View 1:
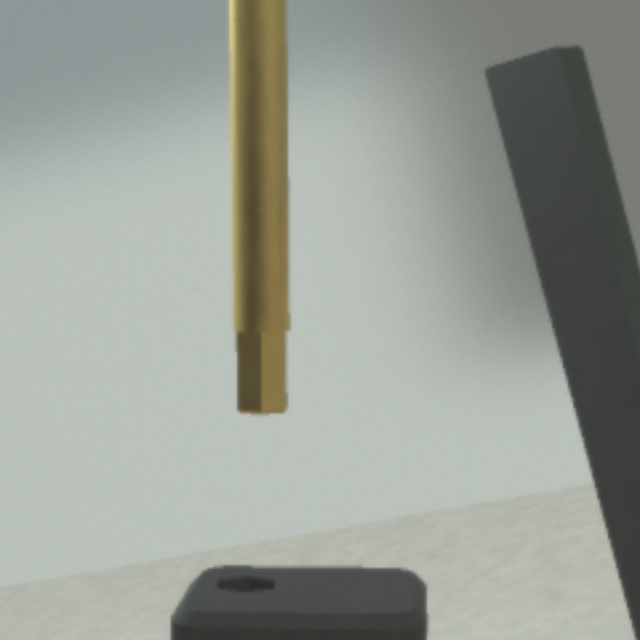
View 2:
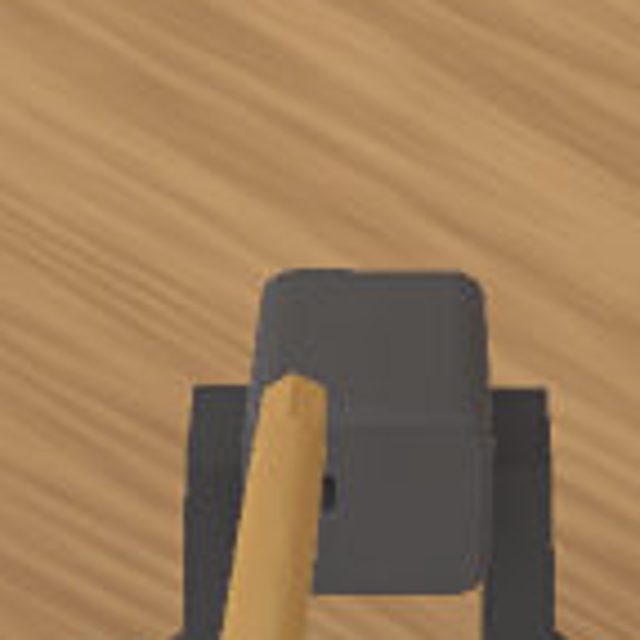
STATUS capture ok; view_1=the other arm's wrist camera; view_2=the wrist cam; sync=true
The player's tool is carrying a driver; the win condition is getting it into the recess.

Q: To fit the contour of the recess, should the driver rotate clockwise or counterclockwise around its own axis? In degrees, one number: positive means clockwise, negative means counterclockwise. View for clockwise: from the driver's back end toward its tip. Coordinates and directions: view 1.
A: 3
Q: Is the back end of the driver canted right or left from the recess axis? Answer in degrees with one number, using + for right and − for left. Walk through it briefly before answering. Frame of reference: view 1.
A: Tip at (262, 411)
30 mm back along its center line: (260, 166)
If it were straight, that would be at (264, 166)
The difference has a component of 4.1 px left
At about 8.27 px/mm, that's 4.1 / 8.27 = 0.5 mm
Its back end leans asin(0.5 / 30) = 1° that way, so its tip points right
Answer: -1
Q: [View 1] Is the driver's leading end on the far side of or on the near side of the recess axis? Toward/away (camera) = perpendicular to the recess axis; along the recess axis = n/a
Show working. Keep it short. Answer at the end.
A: View 1: tip at (262, 411), recess at (247, 583)
View 2: tip at (296, 402), recess at (307, 495)
Let g be the gap along the axis, d the offset away from view 1's camera, and s the offset to the right in view 1
s ≈ 1.7 mm
In view 1 it looks 20.9 mm out along the axis: 0.97 g + 0.24 d = 20.9
In view 2 it looks -9.0 mm out along the axis: 0.49 g - 0.86 d - 0.16 s = -9.0
Solving: g = 16.7 mm, d = 19.7 mm
Answer: far side
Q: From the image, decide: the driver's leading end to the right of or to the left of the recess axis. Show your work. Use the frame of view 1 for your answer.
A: Tip at (262, 411), recess at (247, 583)
Gap along the axis ≈ 16.7 mm
Pushed straight in, it lands at (261, 545)
Its miss has a component of 14.3 px right
Scale that way ≈ 8.57 px/mm
Offset = 14.3 / 8.57 = 1.7 mm
Answer: right
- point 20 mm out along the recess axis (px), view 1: (248, 405)
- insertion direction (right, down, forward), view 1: [-0.01, 1.00, 0.08]
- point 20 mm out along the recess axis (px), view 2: (299, 591)
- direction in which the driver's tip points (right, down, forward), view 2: [0.03, -0.44, 0.90]
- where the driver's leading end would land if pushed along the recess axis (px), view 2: (302, 330)
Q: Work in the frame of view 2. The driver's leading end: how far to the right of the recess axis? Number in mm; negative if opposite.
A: -2.0
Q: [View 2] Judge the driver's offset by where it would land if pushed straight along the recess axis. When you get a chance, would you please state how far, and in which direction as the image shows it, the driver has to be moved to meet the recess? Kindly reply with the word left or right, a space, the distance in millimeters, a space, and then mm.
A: right 2.0 mm
